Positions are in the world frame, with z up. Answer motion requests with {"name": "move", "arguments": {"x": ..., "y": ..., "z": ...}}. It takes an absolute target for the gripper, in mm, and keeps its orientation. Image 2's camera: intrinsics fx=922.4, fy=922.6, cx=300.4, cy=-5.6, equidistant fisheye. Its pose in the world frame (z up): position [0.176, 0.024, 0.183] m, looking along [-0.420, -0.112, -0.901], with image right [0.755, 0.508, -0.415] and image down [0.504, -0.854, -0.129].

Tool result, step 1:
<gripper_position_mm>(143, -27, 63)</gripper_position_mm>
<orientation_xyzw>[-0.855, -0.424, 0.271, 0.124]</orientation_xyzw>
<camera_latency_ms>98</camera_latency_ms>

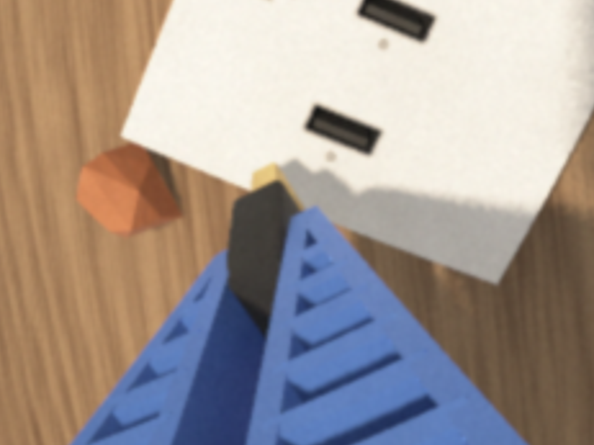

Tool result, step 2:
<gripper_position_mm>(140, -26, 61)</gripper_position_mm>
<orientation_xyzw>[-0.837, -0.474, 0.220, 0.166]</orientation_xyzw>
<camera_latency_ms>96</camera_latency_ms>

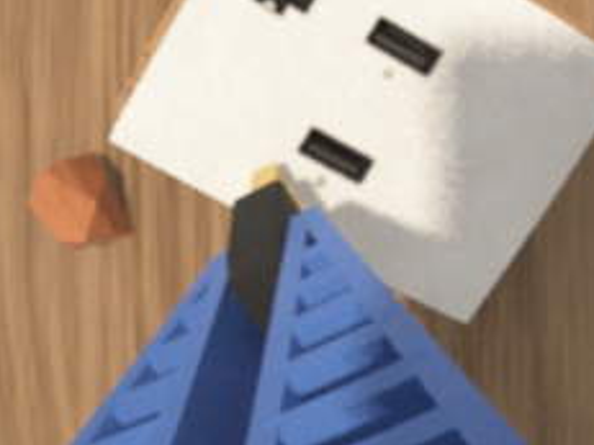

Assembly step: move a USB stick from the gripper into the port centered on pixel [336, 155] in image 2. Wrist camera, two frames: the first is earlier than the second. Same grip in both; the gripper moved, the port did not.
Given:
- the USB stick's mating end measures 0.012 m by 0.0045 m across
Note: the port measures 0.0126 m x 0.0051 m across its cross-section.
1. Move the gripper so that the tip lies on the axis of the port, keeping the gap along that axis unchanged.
{"name": "move", "arguments": {"x": 145, "y": -17, "z": 58}}

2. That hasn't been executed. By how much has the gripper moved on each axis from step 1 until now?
(-3, 1, -2)
